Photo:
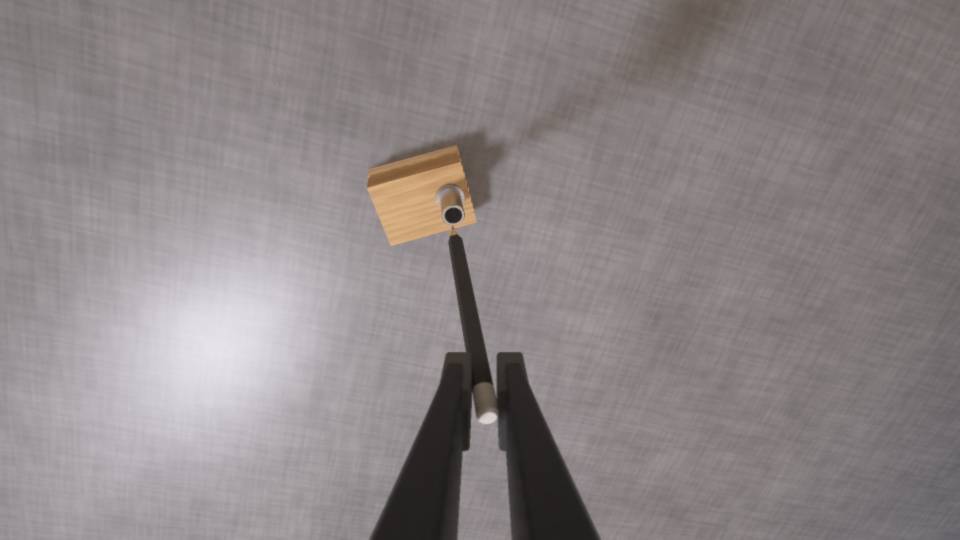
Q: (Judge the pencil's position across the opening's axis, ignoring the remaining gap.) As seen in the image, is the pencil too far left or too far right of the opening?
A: Too far left
